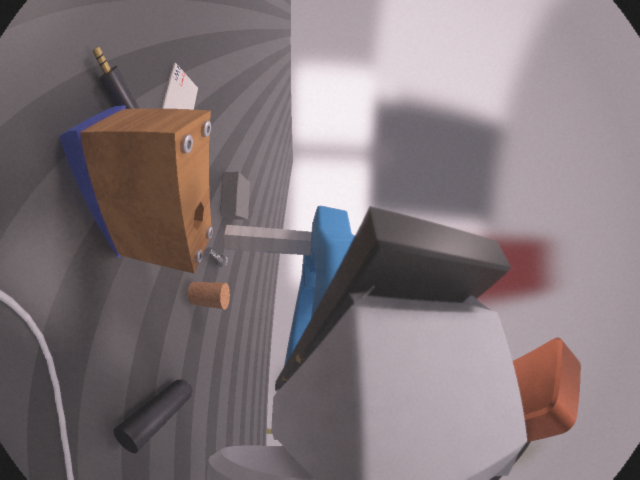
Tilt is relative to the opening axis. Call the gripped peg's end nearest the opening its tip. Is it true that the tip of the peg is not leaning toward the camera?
No

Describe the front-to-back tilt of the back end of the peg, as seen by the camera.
Leaning away from the camera

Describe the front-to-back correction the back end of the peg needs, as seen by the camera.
Leaning toward the camera

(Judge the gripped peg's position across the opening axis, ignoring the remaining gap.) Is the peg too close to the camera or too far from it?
Too far

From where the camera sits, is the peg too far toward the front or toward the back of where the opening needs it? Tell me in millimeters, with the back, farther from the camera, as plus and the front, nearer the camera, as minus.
+6.3 mm

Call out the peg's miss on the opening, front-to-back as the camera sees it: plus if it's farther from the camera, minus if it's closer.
+6.3 mm

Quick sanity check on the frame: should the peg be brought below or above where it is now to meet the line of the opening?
Above

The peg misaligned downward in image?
Yes

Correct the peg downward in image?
No

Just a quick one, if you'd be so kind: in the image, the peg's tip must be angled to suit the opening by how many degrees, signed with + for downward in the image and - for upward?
-5.7°

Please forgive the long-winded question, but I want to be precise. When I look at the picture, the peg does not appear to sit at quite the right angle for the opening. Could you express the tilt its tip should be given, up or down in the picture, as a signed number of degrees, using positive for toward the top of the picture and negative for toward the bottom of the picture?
+5.7°

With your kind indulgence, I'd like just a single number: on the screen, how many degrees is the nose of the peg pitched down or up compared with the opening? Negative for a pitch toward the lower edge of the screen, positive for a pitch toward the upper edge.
-5.7°
